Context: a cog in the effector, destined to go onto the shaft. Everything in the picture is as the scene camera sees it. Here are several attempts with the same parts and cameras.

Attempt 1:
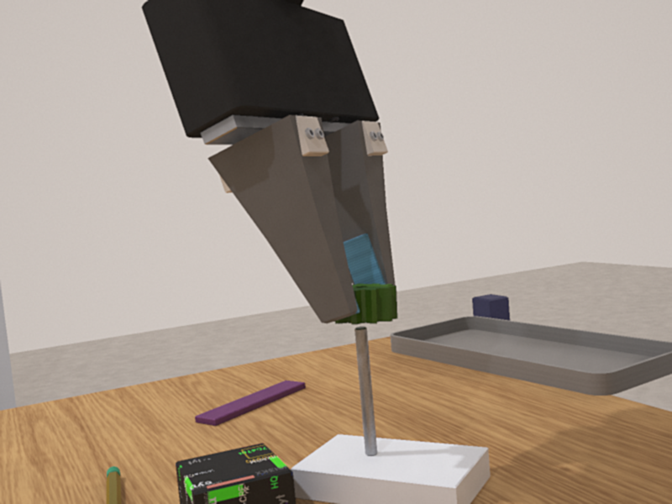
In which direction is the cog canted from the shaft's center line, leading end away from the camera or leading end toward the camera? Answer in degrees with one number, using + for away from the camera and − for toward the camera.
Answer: -1.9
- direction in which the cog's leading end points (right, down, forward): [0.04, 1.00, 0.05]

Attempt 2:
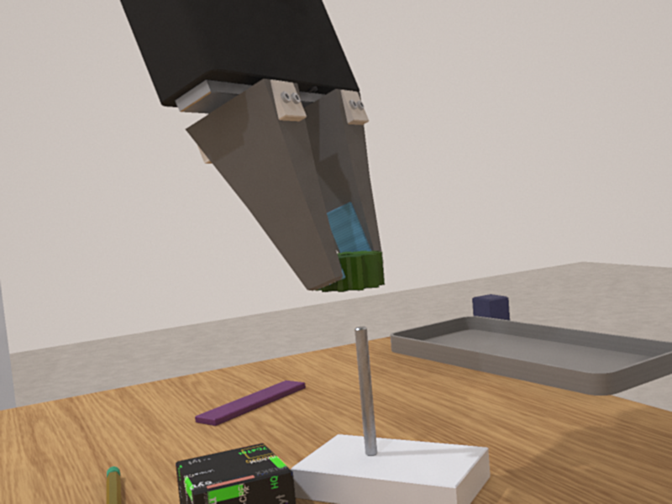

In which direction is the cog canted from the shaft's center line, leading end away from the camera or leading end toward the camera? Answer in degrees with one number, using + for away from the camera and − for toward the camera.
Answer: -0.3
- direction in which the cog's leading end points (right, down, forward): [0.08, 0.99, 0.08]

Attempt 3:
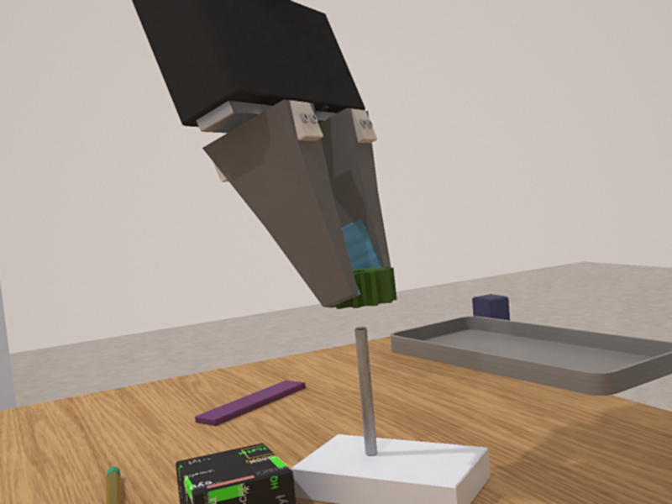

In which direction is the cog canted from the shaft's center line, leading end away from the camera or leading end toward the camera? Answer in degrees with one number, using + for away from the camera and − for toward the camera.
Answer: -1.8
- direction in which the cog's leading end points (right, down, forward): [0.11, 0.99, 0.05]

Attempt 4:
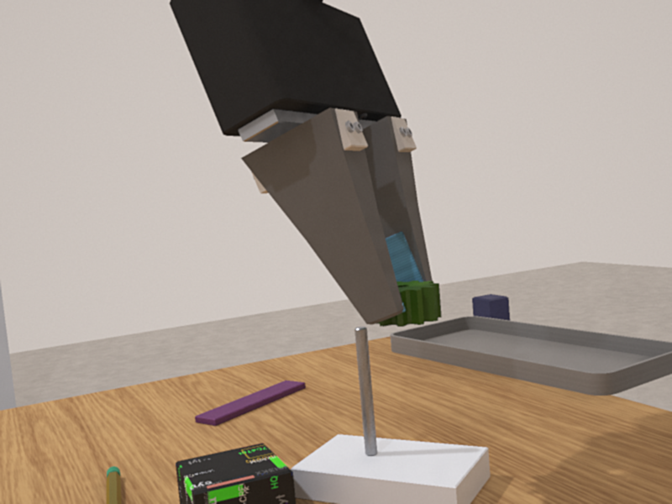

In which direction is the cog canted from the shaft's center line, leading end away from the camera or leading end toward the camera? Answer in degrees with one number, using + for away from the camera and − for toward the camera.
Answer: 0.5
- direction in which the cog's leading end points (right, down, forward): [0.09, 0.99, 0.09]

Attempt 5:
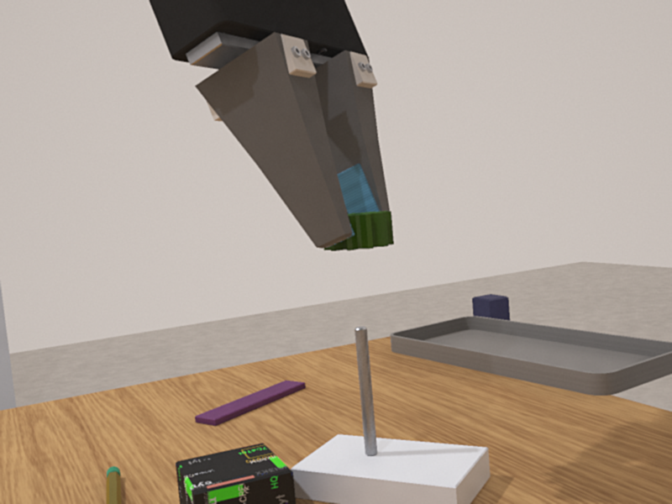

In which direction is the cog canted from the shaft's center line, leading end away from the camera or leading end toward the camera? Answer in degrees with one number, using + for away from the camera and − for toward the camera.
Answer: 0.0
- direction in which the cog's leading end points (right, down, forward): [0.09, 0.99, 0.09]
